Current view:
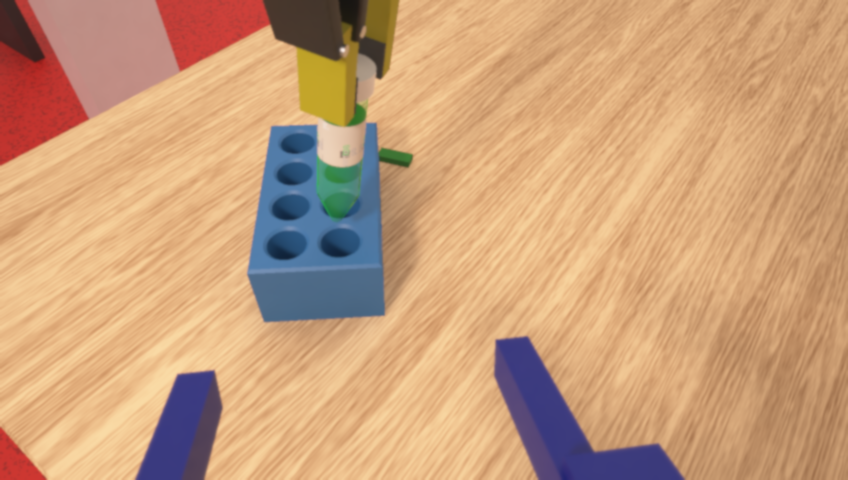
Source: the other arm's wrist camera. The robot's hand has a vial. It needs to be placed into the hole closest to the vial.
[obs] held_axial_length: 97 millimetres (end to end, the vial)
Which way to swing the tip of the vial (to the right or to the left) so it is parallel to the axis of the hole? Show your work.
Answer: Tip at [336, 218]
50 mm back along its center line: [340, 149]
If it were straight, that would be at [326, 150]
The difference has a component of 13.7 px to the right
At about 1.97 px/mm, that's 13.7 / 1.97 = 7.0 mm
Its tail end leans asin(7.0 / 50) = 8° that way, so its tip points to the left
Answer: right
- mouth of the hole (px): [340, 240]
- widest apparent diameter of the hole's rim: 40 px
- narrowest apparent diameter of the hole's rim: 29 px
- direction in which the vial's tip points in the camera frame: [-0.15, 0.68, 0.72]
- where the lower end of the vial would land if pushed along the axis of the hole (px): [339, 240]
